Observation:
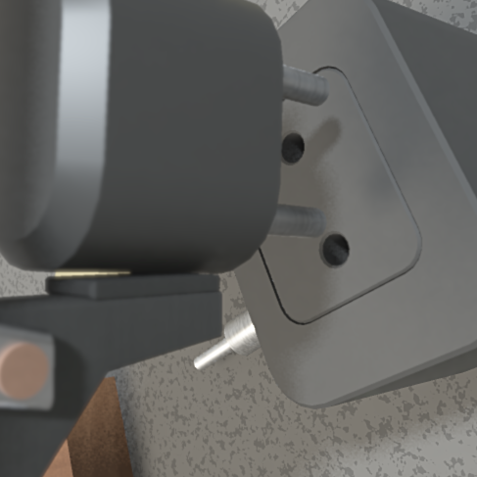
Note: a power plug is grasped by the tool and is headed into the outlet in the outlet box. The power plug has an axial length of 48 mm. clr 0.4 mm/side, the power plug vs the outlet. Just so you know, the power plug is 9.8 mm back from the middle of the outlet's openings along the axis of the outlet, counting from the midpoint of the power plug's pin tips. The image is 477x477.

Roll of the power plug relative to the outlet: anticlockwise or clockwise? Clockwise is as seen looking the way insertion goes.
Clockwise
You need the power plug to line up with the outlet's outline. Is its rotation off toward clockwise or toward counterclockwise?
It's off toward clockwise.
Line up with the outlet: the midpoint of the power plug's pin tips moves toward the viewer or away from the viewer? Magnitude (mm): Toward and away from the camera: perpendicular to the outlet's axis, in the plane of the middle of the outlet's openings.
Away, 8.1 mm
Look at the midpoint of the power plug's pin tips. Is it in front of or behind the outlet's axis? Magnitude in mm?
In front, 8.1 mm
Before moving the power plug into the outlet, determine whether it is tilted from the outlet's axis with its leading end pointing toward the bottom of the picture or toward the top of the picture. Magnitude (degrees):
Down, 2 degrees
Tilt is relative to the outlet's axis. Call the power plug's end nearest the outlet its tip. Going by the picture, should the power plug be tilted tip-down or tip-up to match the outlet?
tip-up
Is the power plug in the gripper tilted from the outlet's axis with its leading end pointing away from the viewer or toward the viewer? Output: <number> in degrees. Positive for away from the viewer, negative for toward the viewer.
-1
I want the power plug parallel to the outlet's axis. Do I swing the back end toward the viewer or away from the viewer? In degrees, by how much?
Toward, 1 degree
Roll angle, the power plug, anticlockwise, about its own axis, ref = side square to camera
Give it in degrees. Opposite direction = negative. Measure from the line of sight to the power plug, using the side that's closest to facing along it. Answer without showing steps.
+13
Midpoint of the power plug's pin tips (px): x=318, y=157
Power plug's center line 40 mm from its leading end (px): x=83, y=114
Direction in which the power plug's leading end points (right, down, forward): [0.76, 0.06, 0.64]
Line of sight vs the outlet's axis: 38 degrees
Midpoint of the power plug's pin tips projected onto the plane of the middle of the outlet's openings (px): x=357, y=161
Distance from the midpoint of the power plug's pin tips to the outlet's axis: 10.2 mm
